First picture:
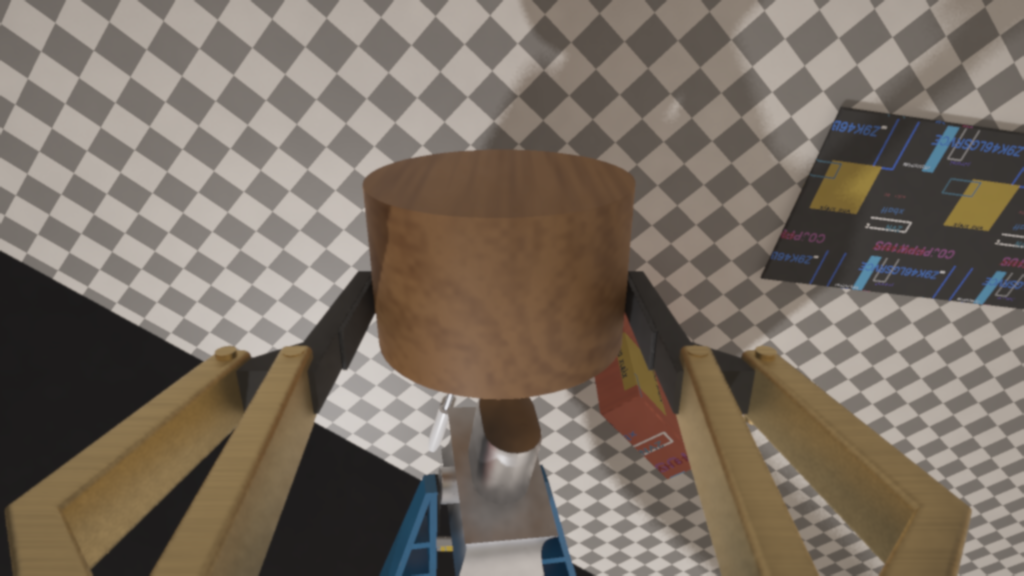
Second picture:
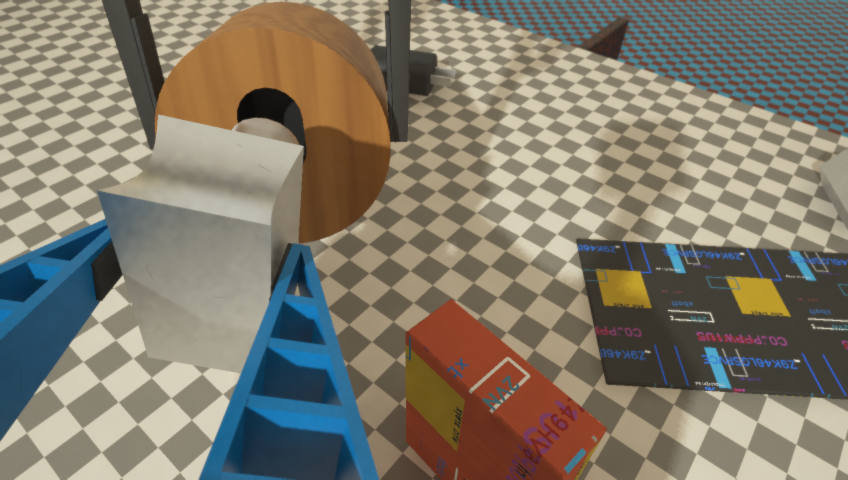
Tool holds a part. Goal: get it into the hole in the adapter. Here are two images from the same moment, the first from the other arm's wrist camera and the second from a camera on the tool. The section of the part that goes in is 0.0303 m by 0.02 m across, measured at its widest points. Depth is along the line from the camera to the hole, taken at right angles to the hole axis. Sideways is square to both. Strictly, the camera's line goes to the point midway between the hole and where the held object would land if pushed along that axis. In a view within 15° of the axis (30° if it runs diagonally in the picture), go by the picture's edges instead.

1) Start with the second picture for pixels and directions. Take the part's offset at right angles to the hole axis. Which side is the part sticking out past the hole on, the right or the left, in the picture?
right
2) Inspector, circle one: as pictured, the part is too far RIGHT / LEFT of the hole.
Right
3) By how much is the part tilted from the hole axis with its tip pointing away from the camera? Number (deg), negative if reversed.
-15
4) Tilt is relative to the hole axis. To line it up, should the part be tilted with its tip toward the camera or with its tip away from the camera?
Tilt it 15° with its tip away from the camera.
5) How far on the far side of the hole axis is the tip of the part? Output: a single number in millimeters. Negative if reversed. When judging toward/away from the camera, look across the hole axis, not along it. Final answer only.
-4.1
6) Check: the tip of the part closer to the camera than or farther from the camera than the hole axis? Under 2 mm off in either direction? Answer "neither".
closer
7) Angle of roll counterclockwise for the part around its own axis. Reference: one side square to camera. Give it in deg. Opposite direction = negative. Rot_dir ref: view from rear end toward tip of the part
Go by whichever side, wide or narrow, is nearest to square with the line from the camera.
19
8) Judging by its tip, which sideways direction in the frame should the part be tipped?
Left
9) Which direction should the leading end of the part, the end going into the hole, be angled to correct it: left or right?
left
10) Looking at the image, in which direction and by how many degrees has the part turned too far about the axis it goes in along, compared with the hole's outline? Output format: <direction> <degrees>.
clockwise 12
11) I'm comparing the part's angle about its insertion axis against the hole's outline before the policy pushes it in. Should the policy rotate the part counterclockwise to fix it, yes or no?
Yes.
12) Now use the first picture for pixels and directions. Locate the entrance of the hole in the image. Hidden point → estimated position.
[498, 338]
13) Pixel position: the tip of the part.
[509, 417]
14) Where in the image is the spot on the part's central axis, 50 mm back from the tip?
[488, 506]
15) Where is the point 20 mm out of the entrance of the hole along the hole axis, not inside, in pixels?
[499, 391]
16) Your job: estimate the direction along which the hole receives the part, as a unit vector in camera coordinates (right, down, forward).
[0.00, -0.91, -0.41]
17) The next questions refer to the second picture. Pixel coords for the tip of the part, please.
[267, 161]
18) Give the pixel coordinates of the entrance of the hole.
[272, 134]
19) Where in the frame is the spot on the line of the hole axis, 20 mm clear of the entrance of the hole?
[262, 159]
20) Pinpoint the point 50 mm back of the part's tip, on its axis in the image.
[201, 298]
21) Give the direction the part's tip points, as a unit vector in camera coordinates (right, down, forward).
[0.08, -0.70, 0.71]
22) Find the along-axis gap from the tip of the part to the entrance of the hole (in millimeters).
28.3 mm
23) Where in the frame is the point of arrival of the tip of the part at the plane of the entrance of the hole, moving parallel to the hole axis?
[281, 125]
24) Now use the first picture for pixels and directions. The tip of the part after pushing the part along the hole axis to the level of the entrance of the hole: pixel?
[509, 342]
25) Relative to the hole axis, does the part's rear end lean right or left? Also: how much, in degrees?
left, 9°
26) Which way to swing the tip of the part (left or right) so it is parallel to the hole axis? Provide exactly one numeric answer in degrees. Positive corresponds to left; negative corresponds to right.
9
